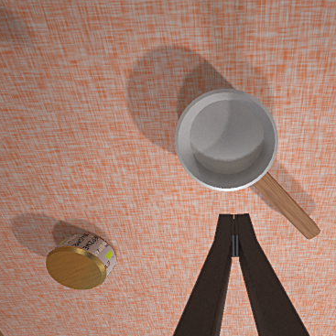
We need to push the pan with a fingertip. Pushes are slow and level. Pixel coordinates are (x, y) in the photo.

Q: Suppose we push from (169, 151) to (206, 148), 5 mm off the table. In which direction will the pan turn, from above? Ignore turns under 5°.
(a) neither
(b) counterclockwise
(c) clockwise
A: a
